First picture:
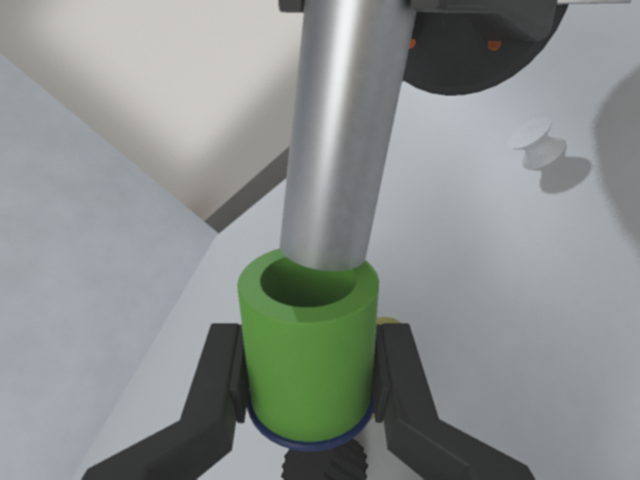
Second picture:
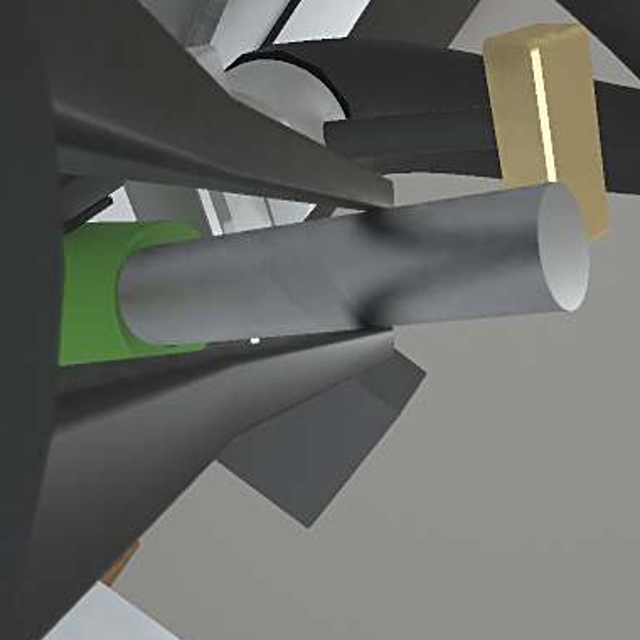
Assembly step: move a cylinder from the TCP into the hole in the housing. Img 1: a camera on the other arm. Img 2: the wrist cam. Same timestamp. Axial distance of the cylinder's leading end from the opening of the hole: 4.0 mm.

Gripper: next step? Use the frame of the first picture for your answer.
Swing the cylinder's tail end 8° left and 3° toward the camera, pivoting on its tip. Shift the cylinder 3.7 mm left and 6.7 mm toward the camera. Then push it straight in.
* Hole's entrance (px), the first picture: (308, 277)
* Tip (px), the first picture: (322, 249)
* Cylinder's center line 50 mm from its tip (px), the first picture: (357, 26)
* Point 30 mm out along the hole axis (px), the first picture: (305, 155)
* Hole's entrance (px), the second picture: (171, 295)
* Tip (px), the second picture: (161, 295)
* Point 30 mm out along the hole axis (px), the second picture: (286, 297)
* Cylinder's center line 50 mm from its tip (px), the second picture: (350, 272)
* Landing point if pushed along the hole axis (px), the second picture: (146, 295)
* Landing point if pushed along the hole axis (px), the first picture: (323, 262)
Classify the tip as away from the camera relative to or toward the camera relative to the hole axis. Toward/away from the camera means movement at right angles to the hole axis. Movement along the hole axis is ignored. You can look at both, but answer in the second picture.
Toward
